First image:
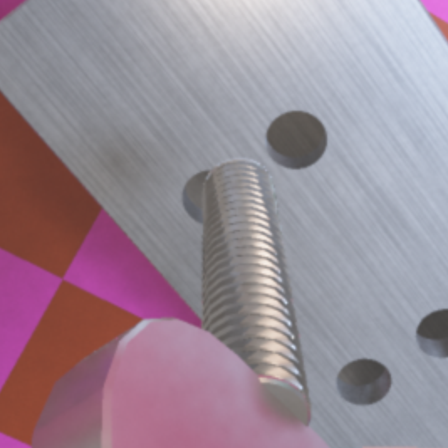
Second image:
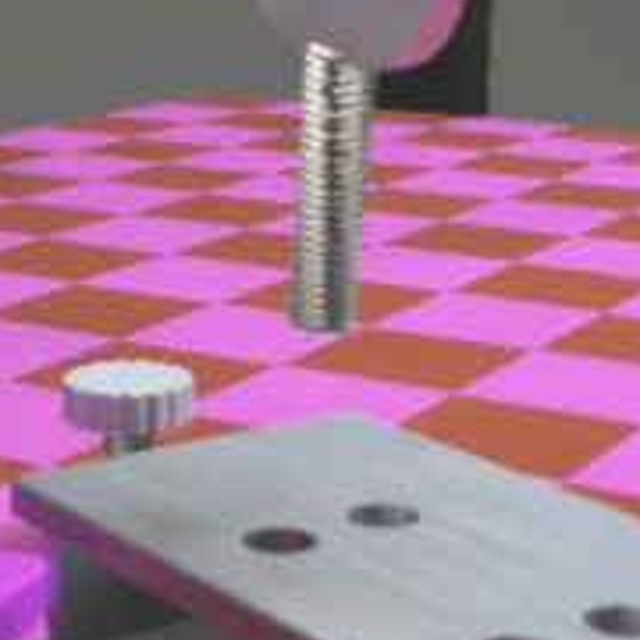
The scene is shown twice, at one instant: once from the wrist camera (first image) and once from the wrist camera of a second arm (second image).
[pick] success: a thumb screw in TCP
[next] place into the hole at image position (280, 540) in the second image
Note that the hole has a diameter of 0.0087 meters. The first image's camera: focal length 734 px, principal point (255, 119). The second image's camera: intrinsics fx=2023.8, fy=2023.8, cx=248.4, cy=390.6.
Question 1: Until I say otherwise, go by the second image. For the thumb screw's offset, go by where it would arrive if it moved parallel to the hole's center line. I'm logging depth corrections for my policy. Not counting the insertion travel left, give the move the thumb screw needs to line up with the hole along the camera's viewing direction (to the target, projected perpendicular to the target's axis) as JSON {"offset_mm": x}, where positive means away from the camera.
{"offset_mm": -11.0}
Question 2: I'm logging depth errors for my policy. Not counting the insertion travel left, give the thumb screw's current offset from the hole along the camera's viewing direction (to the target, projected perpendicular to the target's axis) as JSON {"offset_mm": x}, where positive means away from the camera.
{"offset_mm": 11.0}
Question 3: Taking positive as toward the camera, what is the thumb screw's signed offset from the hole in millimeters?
-11.0 mm
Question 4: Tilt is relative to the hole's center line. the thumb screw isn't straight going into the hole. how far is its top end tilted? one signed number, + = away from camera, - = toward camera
-7°
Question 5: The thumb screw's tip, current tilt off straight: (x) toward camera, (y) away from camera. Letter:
y
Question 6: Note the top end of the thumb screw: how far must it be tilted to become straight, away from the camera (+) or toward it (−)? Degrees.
7°
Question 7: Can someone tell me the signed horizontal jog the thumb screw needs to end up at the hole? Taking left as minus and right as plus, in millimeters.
-4.2 mm
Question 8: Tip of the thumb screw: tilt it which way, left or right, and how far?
3° to the right
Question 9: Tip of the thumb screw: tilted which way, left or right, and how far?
3° to the left
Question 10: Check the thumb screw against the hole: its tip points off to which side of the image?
Left
